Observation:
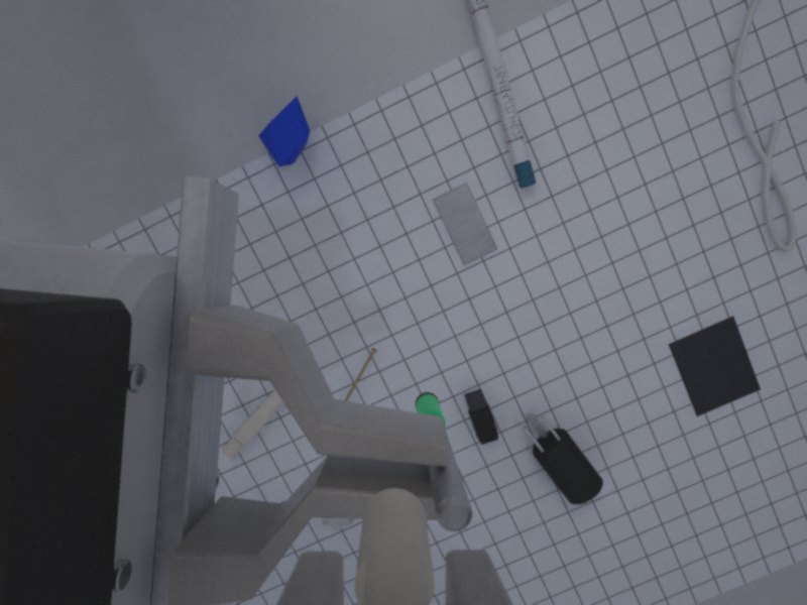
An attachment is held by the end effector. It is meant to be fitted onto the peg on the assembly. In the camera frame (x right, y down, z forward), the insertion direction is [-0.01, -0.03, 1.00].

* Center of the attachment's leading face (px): (394, 518)
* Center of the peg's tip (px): (454, 516)
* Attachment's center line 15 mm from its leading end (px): (394, 567)
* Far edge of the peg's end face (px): (456, 528)
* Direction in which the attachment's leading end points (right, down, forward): [-0.02, -0.04, 1.00]
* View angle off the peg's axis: 24°
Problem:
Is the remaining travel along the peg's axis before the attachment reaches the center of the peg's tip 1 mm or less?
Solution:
Yes
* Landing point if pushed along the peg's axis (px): (394, 517)
